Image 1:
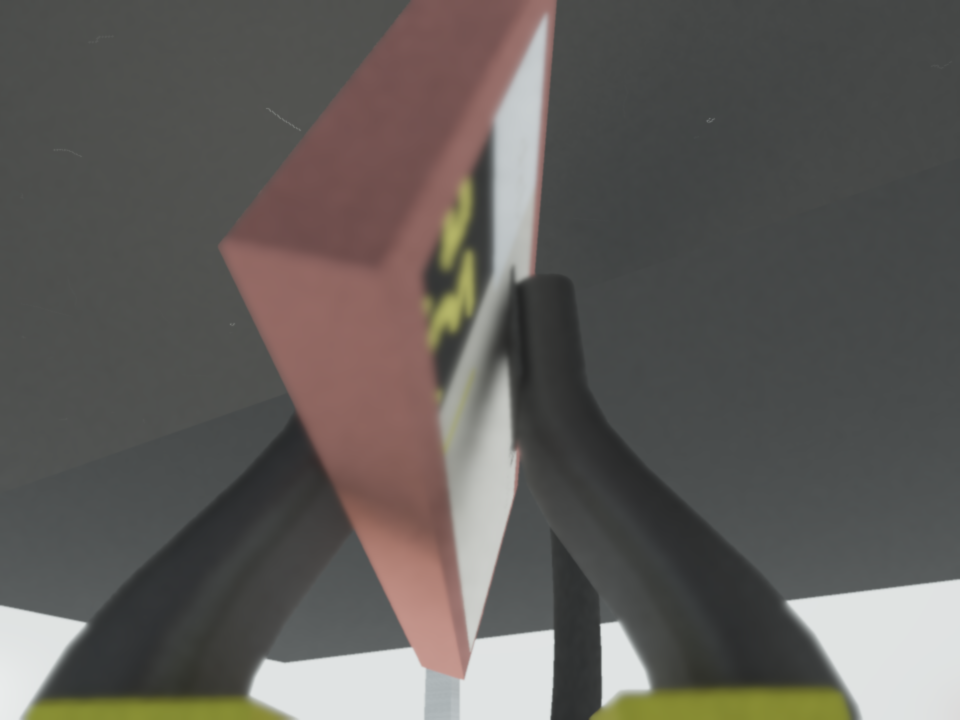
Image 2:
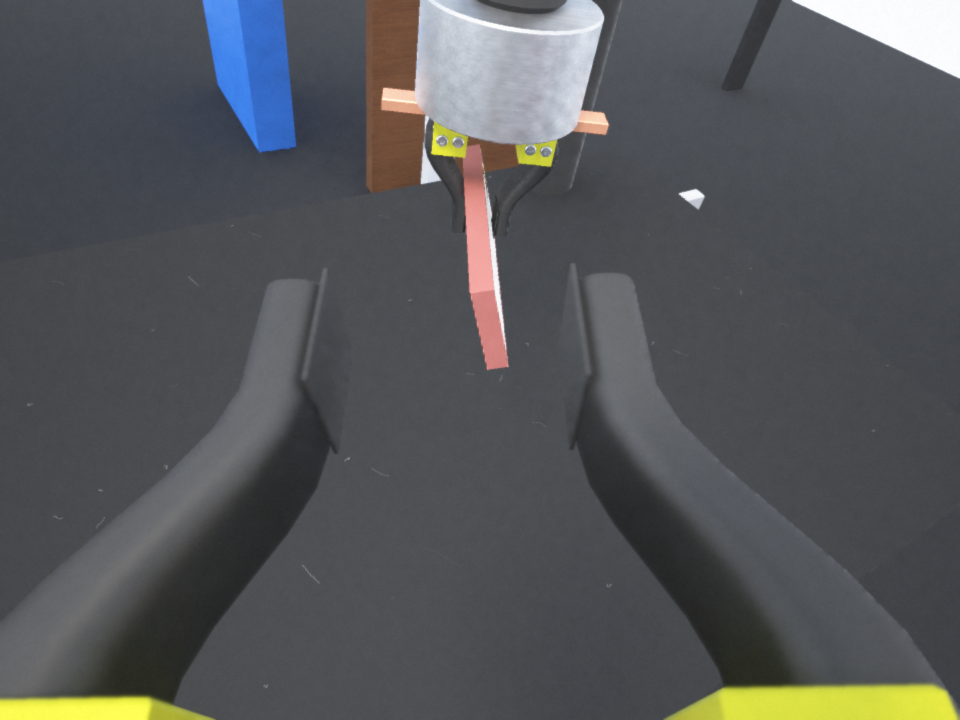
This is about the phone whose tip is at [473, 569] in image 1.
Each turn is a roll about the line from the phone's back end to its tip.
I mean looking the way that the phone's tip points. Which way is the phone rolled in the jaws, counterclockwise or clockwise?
clockwise
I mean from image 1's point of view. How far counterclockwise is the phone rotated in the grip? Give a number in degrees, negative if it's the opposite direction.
-17
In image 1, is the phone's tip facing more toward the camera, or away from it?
away
